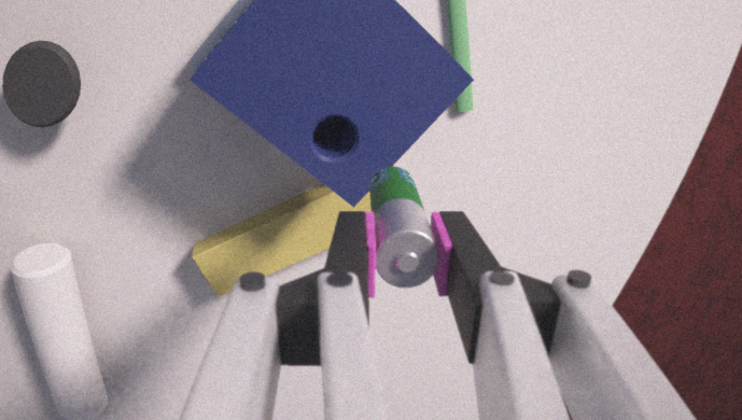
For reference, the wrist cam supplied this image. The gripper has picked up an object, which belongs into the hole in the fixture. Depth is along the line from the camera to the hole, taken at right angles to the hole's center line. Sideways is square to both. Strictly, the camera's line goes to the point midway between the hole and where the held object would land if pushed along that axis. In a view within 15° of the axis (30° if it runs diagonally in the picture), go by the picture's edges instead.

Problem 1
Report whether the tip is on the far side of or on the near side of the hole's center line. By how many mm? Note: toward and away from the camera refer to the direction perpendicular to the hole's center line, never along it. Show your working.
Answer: Tip at (392, 188), hole at (334, 138)
Gap along the axis ≈ 22.2 mm
Pushed straight in, it lands at (376, 164)
Its miss has a component of 43.3 px to the far side
Scale that way ≈ 2.72 px/mm
Offset = 43.3 / 2.72 = 15.9 mm
=> 15.9 mm to the far side

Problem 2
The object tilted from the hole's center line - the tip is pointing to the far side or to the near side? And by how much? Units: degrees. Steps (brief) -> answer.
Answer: Tip at (392, 188)
50 mm back along its center line: (407, 261)
If it were straight, that would be at (445, 271)
The difference has a component of 26.0 px to the near side
At about 3.62 px/mm, that's 26.0 / 3.62 = 7.2 mm
Its back end leans asin(7.2 / 50) = 8° that way, so its tip points to the far side
=> 8° to the far side

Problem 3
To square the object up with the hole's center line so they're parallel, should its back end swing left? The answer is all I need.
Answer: no
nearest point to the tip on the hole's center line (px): (345, 159)
